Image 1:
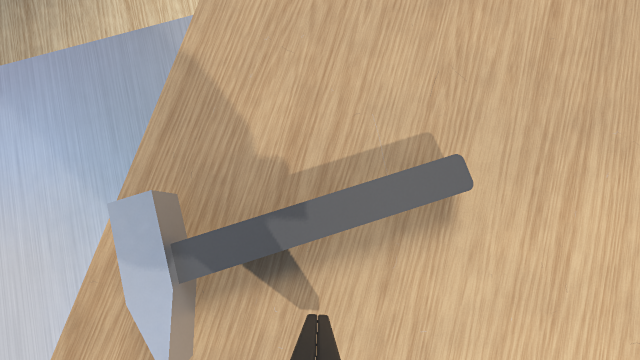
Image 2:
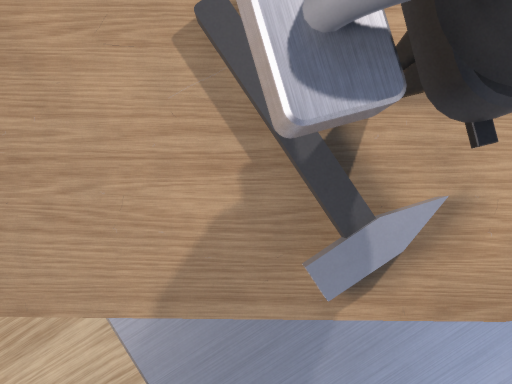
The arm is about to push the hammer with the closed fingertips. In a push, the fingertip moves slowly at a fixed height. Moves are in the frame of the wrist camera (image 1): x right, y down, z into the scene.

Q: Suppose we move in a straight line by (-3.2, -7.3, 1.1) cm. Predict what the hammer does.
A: It slides, and turns counterclockwise by about 30° (seen from above).

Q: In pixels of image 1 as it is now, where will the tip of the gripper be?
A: (264, 187)

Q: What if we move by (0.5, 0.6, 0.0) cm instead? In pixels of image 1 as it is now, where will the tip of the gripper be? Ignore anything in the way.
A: (325, 330)

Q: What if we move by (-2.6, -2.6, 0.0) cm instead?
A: (271, 272)
